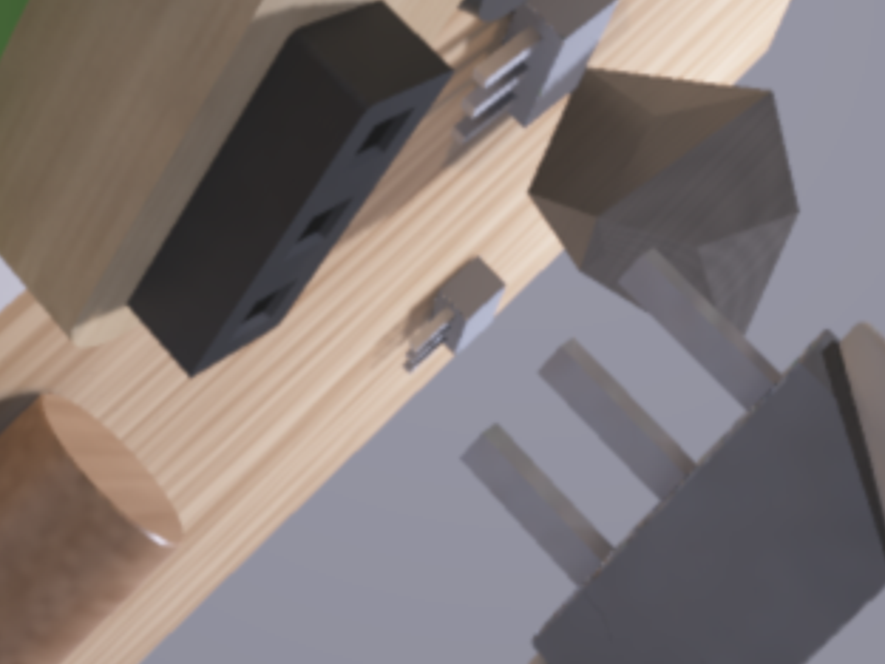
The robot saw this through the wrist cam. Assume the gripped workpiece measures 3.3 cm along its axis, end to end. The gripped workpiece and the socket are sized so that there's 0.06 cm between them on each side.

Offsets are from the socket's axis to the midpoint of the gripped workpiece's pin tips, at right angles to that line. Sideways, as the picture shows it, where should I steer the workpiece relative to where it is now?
Further left
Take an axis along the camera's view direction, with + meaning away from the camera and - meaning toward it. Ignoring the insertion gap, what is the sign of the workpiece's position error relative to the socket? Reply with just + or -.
+
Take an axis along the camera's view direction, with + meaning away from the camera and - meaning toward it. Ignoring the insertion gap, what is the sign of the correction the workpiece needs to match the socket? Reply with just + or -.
-
